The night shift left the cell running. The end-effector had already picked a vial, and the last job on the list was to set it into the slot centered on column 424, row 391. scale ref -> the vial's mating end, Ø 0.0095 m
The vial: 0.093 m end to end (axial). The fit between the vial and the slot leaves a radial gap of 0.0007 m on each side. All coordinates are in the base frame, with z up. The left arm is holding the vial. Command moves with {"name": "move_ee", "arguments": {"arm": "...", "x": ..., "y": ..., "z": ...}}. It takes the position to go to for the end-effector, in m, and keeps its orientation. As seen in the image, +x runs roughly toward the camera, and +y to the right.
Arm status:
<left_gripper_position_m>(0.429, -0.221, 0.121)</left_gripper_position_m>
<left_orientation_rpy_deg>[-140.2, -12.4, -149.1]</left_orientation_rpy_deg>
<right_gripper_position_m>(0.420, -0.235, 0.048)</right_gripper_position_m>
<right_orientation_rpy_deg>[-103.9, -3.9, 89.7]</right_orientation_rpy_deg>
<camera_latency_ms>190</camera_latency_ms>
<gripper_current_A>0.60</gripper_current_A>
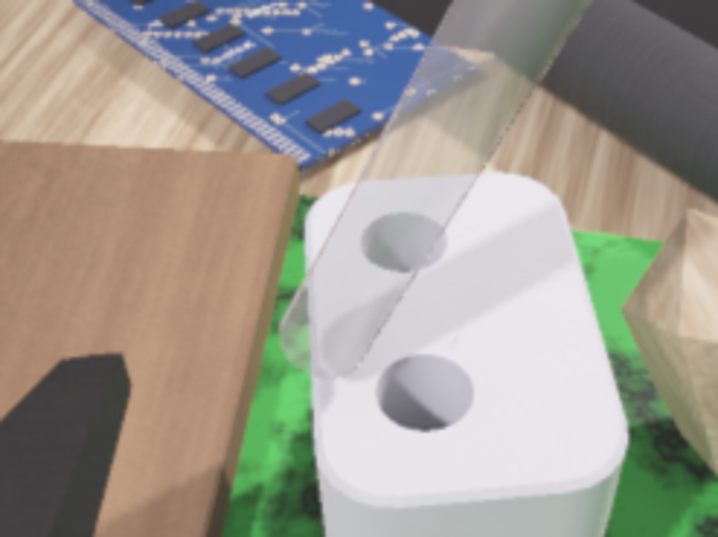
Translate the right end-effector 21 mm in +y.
{"name": "move_ee", "arguments": {"arm": "right", "x": 0.420, "y": -0.214, "z": 0.048}}
